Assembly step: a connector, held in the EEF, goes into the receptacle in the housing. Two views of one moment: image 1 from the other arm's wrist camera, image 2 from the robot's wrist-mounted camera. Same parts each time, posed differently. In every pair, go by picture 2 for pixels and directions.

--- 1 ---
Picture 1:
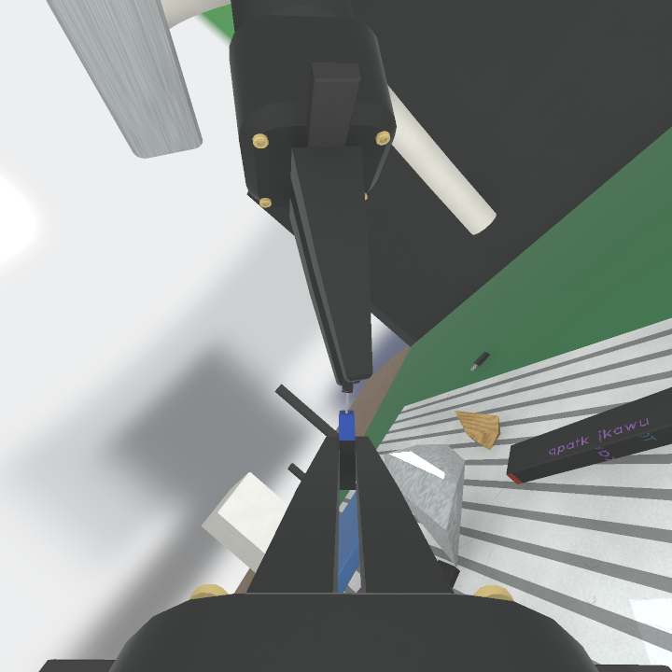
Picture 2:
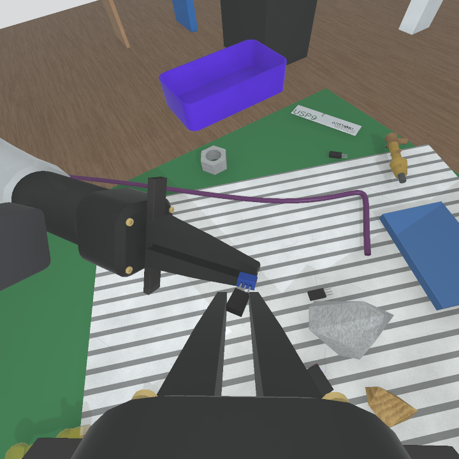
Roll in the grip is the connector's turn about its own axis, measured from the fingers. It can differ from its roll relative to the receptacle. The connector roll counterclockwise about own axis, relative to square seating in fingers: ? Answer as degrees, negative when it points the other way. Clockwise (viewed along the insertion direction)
-14
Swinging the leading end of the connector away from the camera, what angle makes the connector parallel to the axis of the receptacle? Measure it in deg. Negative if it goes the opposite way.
4
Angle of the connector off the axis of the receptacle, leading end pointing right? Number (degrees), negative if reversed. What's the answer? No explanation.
7
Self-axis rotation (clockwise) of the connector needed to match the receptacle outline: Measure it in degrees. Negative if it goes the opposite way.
-4
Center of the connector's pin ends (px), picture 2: (245, 285)
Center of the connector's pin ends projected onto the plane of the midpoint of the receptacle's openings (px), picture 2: (245, 285)

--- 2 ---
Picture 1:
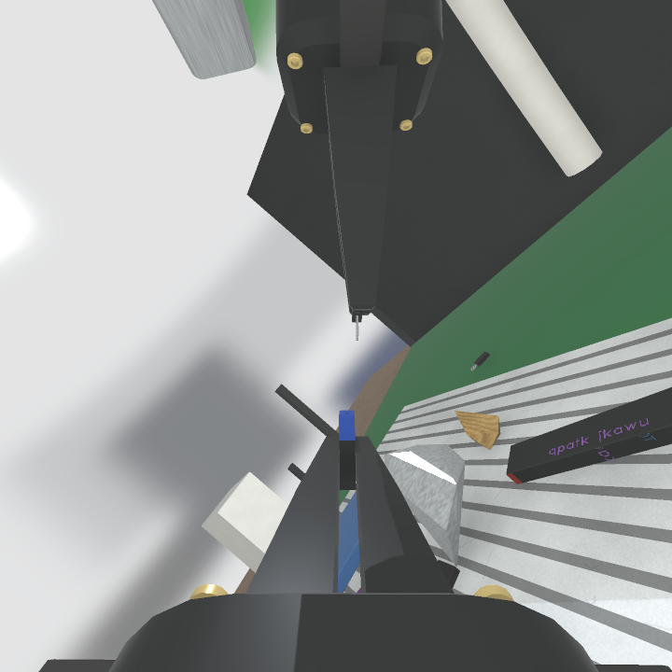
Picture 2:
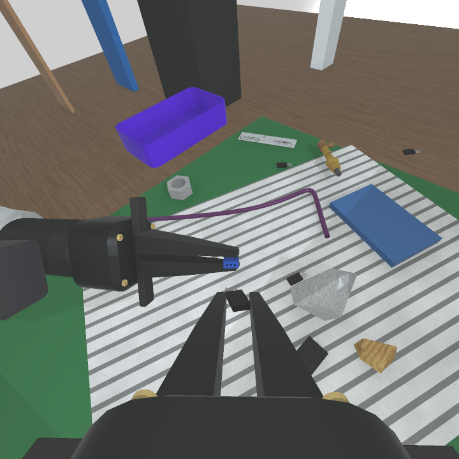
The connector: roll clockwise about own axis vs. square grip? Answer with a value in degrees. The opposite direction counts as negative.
0
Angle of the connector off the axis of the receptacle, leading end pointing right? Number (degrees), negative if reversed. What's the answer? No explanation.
-16
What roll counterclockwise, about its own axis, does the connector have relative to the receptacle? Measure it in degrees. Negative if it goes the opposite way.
0
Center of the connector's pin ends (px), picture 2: (230, 287)
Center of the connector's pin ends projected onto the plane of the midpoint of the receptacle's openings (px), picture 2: (231, 270)

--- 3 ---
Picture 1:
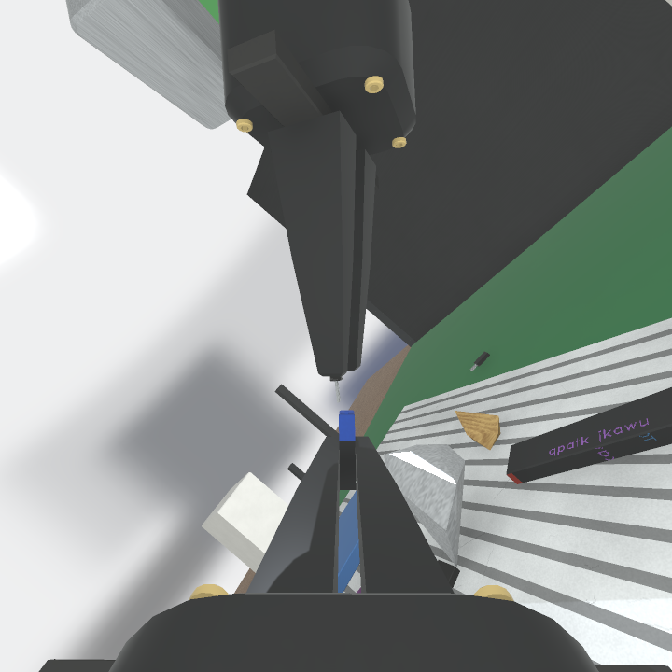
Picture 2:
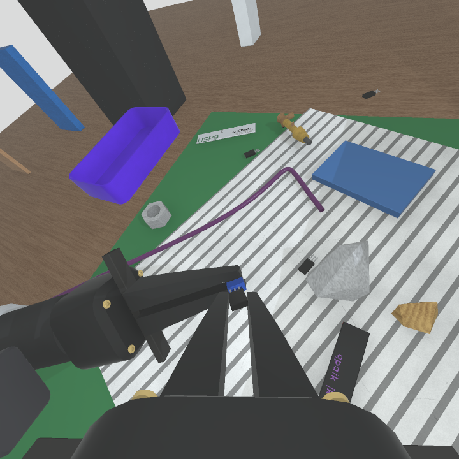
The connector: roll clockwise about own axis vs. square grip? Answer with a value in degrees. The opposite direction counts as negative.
-18
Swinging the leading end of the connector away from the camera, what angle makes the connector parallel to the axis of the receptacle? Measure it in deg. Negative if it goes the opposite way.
-6
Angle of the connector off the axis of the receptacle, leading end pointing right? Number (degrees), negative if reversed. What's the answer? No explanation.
-2
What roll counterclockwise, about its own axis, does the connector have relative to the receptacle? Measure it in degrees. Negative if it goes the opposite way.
-3
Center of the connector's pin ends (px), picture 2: (234, 288)
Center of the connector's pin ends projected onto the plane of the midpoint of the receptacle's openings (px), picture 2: (234, 286)

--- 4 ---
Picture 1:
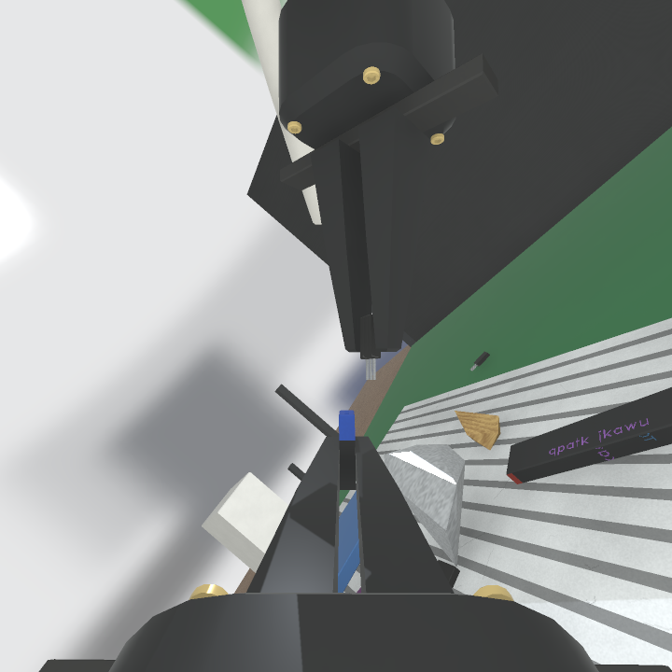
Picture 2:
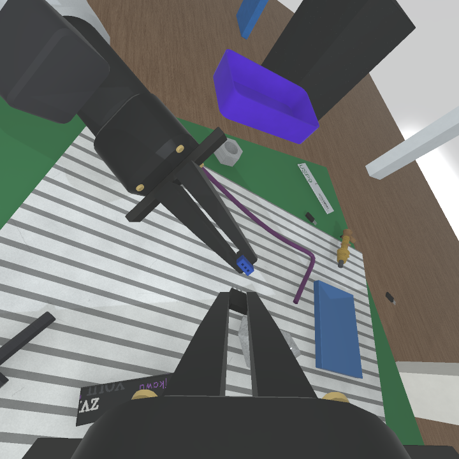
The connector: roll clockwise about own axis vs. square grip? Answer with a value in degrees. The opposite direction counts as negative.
25
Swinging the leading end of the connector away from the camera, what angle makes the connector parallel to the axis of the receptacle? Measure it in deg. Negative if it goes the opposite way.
3
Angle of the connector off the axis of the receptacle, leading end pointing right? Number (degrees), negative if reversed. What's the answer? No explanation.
-2
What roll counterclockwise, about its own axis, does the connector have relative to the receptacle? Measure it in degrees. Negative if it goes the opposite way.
24
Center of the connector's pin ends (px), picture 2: (236, 286)
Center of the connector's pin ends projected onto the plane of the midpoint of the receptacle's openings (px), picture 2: (236, 278)

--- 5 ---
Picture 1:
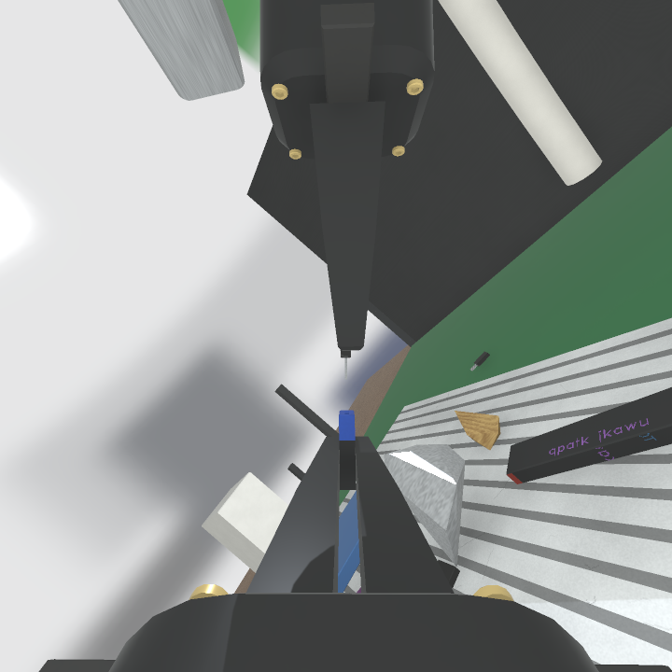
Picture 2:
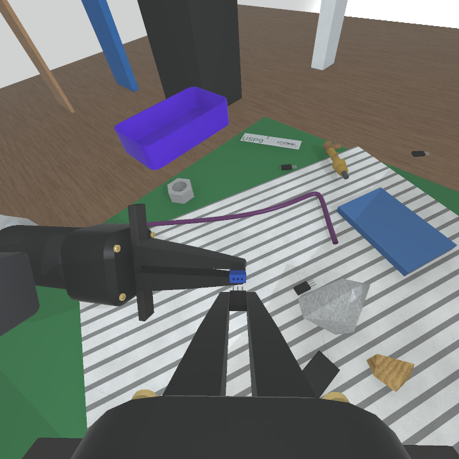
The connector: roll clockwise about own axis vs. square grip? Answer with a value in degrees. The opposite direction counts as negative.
0
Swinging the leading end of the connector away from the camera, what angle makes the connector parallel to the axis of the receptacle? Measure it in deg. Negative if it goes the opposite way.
0
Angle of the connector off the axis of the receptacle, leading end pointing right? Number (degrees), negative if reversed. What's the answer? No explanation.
0
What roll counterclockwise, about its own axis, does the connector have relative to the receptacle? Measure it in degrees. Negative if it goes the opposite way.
0
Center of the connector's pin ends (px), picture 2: (237, 287)
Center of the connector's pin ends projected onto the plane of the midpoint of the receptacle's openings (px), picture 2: (237, 279)
